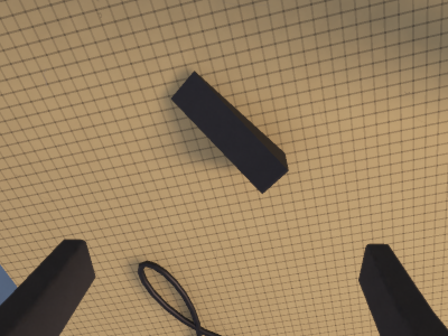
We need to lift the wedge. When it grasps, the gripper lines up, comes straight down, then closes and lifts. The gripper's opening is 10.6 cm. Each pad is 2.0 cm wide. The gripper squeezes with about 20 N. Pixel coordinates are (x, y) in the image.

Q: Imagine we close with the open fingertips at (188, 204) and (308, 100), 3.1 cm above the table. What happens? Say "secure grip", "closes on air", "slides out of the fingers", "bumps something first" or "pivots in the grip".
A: closes on air
